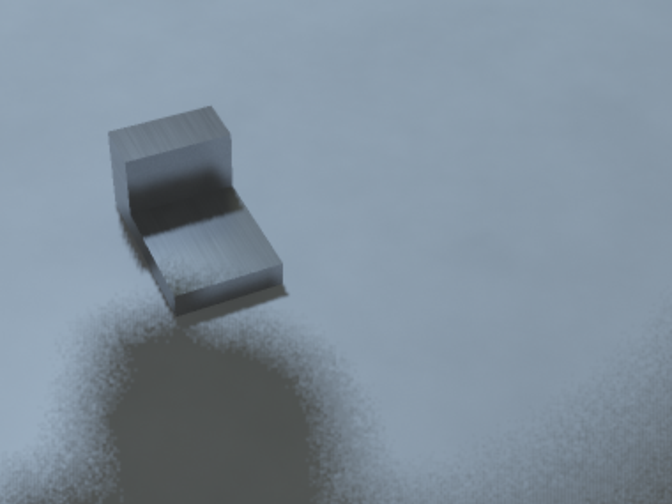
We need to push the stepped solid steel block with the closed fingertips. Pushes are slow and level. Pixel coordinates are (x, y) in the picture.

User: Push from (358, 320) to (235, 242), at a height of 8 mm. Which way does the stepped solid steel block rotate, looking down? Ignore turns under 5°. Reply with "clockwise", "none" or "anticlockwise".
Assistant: none
